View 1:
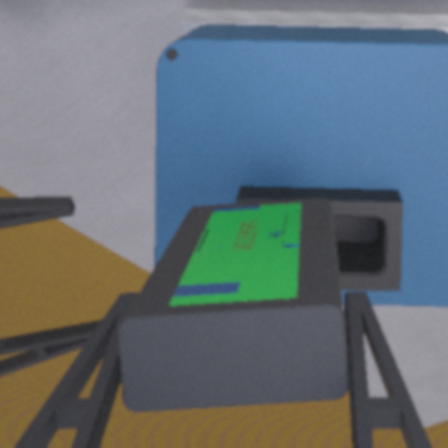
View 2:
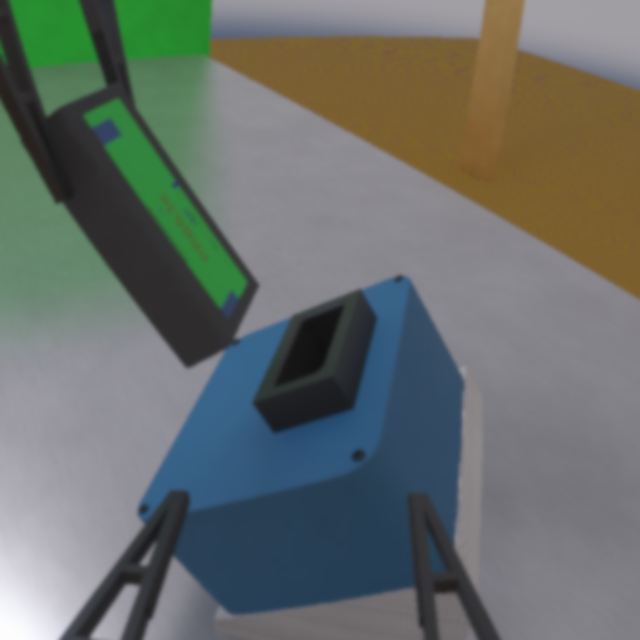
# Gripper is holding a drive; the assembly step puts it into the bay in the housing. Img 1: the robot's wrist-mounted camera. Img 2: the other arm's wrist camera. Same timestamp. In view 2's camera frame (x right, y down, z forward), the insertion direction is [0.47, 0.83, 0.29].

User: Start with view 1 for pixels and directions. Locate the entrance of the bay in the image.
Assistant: (318, 245)
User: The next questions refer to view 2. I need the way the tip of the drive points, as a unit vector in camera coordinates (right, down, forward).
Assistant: [0.53, 0.80, 0.26]
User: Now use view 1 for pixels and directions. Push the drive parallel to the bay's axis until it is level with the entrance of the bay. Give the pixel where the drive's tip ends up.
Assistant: (266, 204)
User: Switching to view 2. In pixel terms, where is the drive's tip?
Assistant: (225, 324)
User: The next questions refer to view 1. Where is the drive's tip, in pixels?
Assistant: (261, 231)
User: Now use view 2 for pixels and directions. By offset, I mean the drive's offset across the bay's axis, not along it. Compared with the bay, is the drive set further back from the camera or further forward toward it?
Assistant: Further forward
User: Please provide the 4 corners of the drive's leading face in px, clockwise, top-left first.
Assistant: (221, 305), (260, 284), (230, 347), (185, 370)
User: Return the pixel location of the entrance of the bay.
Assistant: (309, 341)
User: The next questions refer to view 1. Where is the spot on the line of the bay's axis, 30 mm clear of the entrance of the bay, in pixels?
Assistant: (319, 285)
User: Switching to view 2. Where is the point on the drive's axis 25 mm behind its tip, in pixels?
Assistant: (177, 260)
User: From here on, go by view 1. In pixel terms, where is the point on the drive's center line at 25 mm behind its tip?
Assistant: (254, 259)
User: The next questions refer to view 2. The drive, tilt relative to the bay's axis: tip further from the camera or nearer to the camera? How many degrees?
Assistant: 2.5° nearer
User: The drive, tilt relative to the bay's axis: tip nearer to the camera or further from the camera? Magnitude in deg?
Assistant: 2.5° nearer
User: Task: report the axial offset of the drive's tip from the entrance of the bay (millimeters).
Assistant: 23.8
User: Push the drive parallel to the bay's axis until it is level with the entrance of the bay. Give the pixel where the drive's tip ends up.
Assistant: (264, 382)
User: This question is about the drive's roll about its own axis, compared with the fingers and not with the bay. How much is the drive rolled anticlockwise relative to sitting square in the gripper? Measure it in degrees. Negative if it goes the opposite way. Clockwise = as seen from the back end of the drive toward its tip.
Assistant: 3.1
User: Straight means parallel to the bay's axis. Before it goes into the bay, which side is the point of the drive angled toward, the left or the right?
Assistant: It's angled toward the right.
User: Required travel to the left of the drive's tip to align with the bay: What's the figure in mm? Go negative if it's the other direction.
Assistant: -20.0
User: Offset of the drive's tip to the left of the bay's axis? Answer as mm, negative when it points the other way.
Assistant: 20.0
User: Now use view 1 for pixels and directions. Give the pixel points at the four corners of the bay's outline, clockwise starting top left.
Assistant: (252, 215), (385, 219), (384, 274), (251, 270)
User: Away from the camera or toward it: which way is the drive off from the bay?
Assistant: toward
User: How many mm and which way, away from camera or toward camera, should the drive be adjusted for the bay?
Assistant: 12.0 mm away from the camera.
